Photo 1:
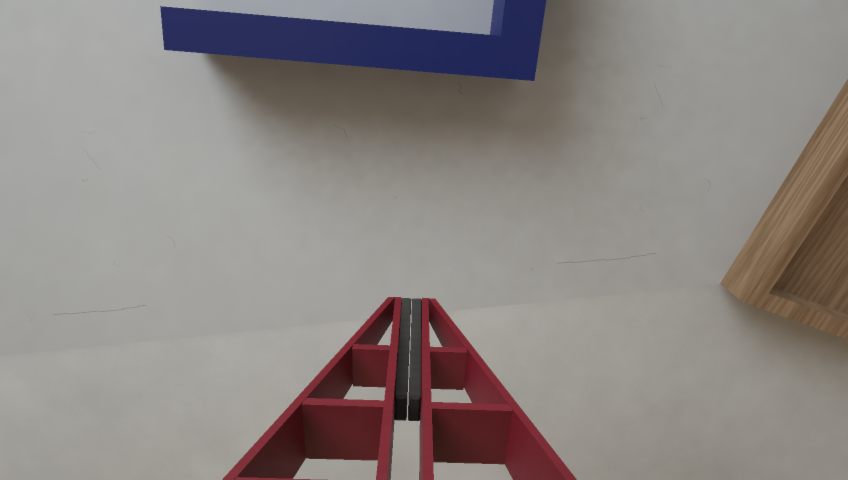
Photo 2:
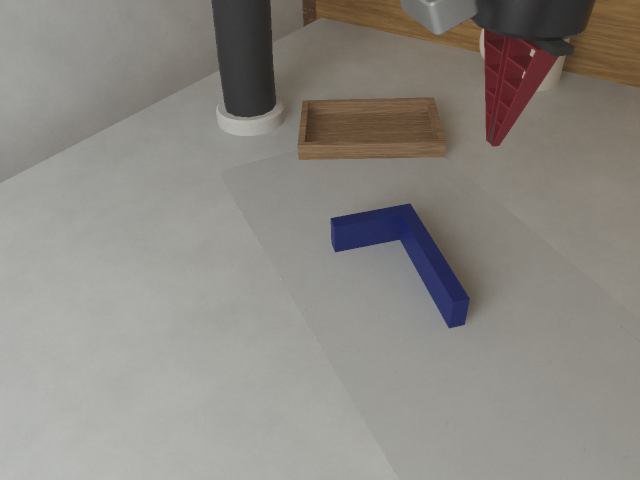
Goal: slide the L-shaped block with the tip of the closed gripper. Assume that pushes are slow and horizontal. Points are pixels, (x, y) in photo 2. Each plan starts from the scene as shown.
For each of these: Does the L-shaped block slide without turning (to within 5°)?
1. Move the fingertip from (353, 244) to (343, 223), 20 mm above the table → No.
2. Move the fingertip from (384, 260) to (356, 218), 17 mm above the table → No.
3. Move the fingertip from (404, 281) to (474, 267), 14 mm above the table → No.
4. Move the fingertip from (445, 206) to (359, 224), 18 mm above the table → No.
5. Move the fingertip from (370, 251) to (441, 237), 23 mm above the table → Yes.
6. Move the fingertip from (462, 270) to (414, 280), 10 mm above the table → No.
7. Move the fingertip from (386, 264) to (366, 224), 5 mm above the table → No.
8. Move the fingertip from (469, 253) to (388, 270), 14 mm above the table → No.
